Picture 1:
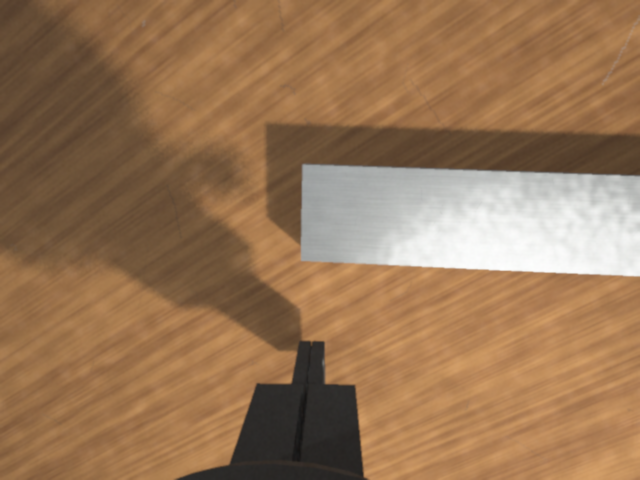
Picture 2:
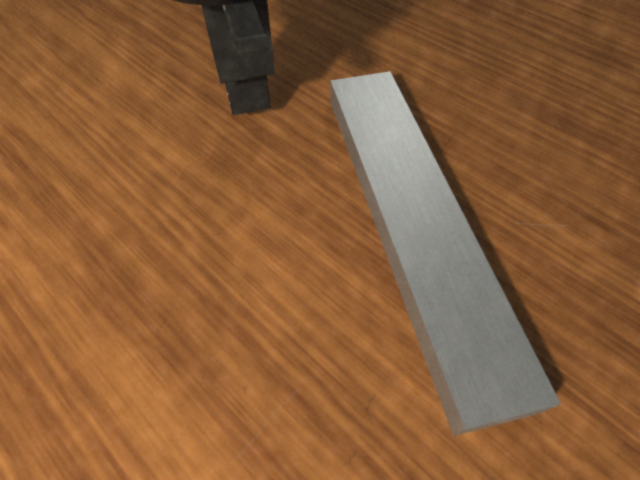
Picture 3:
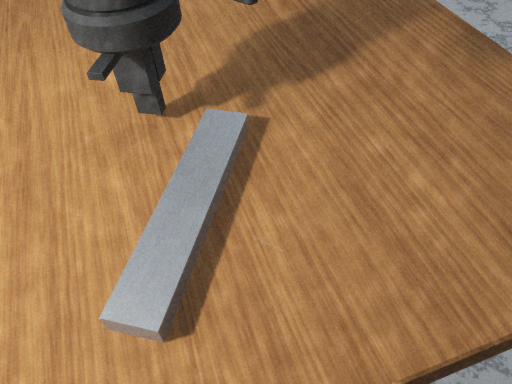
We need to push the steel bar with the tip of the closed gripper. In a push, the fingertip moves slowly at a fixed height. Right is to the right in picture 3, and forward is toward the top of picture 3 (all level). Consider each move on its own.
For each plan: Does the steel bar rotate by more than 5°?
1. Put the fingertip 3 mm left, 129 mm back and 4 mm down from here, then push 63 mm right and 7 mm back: Yes
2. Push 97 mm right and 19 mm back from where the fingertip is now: Yes
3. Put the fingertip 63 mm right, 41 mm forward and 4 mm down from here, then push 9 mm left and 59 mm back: No
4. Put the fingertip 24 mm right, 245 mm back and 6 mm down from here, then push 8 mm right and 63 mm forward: No
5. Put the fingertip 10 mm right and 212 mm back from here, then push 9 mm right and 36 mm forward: No
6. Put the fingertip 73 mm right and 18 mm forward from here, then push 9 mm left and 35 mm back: No
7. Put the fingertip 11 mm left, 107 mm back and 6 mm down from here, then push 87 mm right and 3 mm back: Yes
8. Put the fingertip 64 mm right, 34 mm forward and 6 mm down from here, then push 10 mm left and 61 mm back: No
